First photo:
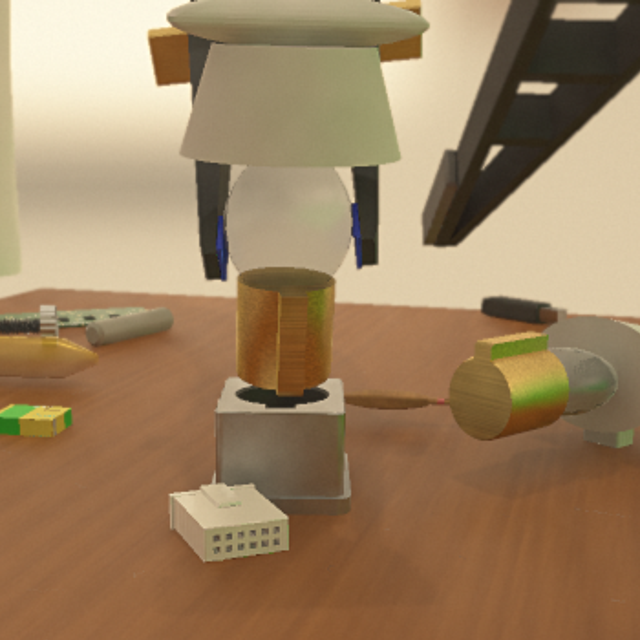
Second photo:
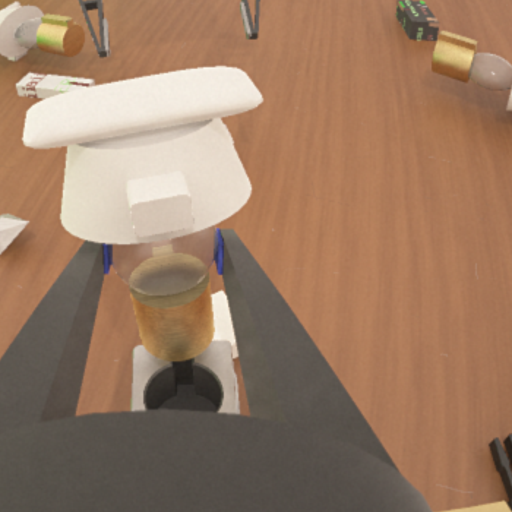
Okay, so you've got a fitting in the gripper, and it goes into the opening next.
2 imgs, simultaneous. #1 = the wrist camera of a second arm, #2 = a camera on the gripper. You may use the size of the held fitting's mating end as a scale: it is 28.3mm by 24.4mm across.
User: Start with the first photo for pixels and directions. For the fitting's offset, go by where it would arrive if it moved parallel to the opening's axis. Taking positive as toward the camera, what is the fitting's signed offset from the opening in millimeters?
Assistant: +17.7 mm
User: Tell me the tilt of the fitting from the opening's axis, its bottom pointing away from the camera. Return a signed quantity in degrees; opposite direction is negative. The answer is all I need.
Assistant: 7
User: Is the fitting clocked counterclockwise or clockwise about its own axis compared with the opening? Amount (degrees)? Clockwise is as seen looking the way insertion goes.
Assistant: counterclockwise, 8°
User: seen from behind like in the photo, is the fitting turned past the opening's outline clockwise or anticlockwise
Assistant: anticlockwise
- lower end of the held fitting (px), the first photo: (282, 374)
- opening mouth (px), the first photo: (282, 393)
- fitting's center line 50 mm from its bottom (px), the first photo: (290, 171)
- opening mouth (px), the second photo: (183, 394)
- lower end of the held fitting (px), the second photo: (177, 334)
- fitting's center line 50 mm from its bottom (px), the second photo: (157, 210)
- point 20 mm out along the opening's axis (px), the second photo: (178, 362)
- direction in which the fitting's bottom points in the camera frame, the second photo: [0.14, 0.77, 0.63]
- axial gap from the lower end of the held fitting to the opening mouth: 9.2 mm
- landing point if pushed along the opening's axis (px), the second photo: (179, 349)
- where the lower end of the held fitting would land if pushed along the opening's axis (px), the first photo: (282, 409)
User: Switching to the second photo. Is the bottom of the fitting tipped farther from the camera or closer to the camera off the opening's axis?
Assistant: closer
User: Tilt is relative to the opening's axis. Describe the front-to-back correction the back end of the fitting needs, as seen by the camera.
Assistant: Leaning toward the camera
